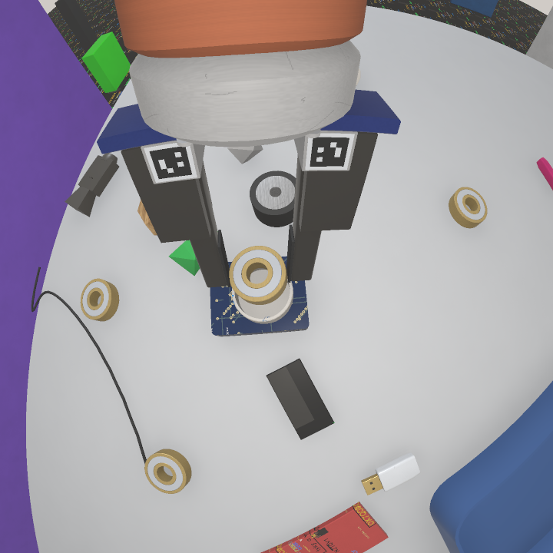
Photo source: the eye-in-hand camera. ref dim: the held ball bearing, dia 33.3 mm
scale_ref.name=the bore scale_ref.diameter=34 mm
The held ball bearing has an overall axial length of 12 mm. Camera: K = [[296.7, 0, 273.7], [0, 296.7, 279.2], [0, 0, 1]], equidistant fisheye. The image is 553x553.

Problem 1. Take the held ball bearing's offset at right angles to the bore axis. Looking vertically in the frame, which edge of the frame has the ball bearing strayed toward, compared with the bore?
The top edge
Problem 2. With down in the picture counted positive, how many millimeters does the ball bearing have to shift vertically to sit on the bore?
7.6 mm
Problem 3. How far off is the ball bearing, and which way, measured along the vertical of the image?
7.6 mm toward the top
